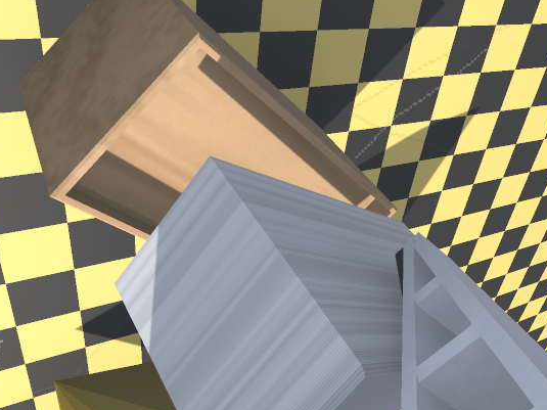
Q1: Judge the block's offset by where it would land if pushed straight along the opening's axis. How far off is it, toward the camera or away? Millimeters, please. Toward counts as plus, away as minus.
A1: +1 mm
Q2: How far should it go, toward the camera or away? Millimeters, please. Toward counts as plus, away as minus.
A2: -1 mm
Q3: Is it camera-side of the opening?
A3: Yes.
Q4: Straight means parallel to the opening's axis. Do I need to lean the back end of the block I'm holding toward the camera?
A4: Yes.
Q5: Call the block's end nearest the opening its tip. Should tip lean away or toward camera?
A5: away
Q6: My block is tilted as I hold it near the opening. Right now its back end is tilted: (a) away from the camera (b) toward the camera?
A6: a
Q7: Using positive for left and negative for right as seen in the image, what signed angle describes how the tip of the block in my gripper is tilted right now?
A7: 1.8°
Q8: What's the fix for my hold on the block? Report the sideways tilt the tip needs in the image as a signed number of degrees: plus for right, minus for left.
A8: 1.8°
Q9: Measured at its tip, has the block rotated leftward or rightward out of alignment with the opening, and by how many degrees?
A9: Leftward, 1.8°
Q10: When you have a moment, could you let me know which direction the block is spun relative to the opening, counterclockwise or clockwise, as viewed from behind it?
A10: Counterclockwise
